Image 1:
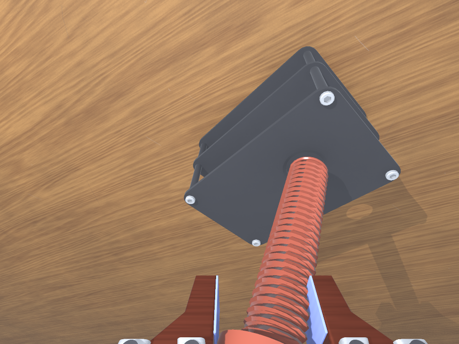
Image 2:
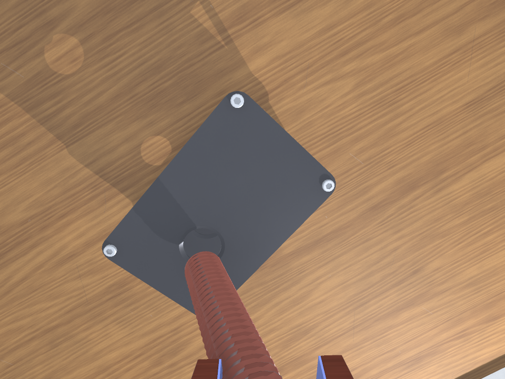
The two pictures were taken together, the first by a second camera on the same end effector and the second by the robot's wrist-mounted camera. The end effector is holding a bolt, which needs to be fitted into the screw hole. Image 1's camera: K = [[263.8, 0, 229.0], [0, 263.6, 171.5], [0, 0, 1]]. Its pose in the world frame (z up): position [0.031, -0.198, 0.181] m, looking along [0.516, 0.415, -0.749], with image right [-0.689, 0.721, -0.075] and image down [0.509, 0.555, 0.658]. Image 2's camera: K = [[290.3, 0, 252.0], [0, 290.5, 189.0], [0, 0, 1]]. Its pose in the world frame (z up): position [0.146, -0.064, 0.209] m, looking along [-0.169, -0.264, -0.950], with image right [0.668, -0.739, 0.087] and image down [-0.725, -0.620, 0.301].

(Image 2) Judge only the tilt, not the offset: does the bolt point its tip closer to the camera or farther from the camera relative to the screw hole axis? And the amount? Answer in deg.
3.6° farther
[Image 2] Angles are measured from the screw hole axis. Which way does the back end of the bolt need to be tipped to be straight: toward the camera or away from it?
The back end needs to be tipped away from the camera.
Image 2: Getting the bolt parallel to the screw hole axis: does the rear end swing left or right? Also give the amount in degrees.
15.4° left
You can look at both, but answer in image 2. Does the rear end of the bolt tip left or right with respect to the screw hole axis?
Right
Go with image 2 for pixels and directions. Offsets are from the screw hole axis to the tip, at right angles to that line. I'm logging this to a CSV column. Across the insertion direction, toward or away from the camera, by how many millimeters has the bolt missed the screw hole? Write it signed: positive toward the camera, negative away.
-6.4
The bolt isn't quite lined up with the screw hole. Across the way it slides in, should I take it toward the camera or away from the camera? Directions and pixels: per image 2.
toward
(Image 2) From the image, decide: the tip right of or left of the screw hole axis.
Right
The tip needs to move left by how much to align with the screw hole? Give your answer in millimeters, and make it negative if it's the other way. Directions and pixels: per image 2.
2.0
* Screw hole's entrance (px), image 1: (304, 167)
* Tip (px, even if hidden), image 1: (308, 170)
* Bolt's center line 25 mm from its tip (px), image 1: (301, 204)
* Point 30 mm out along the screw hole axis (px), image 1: (313, 207)
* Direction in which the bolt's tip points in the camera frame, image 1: [0.34, -0.62, 0.70]
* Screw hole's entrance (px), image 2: (202, 246)
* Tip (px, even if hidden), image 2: (202, 267)
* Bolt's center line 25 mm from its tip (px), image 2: (214, 295)
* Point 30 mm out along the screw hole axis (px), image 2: (197, 278)
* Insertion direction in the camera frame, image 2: [-0.09, -0.30, 0.95]
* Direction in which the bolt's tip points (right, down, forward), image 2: [-0.35, -0.27, 0.89]
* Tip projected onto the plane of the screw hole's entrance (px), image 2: (204, 257)
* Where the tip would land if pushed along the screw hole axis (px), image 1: (305, 158)
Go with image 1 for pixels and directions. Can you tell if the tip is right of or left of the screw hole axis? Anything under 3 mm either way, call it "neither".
neither
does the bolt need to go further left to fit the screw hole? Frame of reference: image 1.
yes
